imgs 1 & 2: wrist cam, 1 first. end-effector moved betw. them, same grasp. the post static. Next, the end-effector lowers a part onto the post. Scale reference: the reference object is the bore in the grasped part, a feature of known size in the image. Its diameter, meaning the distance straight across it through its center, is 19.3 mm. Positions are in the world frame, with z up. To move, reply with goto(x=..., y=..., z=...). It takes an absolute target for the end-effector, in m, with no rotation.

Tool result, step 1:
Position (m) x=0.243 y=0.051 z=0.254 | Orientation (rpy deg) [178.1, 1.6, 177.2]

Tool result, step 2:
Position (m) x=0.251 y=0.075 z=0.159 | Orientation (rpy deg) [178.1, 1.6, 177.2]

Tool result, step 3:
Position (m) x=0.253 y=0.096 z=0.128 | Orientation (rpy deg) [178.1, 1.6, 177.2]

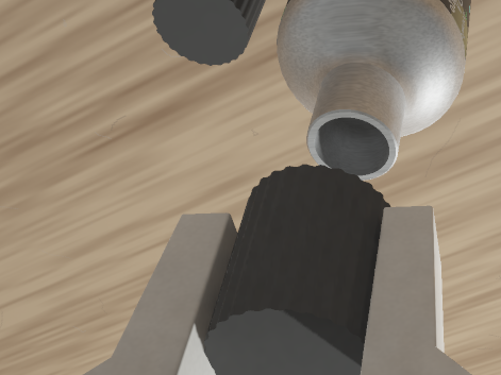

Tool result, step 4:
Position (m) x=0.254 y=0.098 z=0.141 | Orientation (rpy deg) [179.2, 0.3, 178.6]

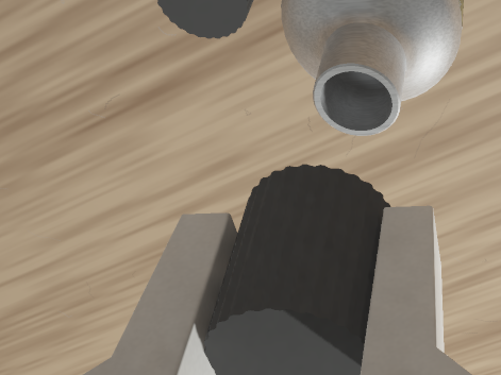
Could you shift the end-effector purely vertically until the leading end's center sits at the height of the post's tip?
goto(x=0.254, y=0.098, z=0.101)
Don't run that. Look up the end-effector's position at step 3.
x=0.253 y=0.096 z=0.128
